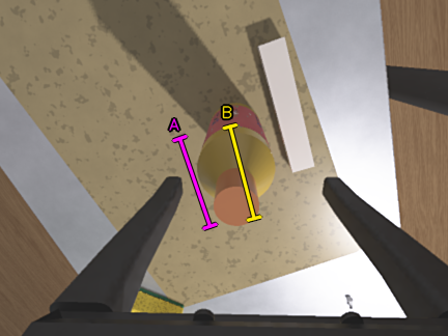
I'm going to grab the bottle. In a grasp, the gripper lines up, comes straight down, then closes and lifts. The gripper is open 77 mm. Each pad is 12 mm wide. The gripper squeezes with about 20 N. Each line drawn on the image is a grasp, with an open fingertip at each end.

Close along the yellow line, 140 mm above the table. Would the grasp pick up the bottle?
Yes
